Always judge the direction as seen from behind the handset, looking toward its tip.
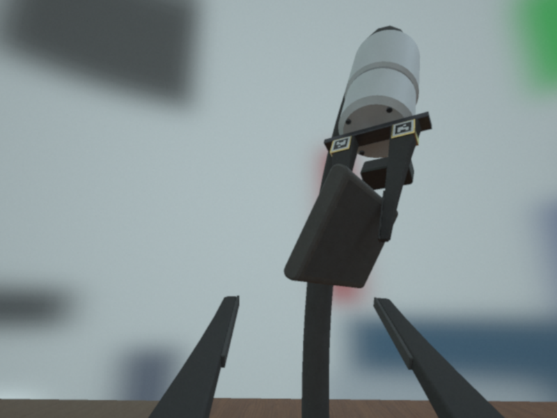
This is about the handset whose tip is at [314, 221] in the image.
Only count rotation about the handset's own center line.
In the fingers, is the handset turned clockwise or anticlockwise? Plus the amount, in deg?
30 degrees anticlockwise

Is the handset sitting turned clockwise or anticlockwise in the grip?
anticlockwise
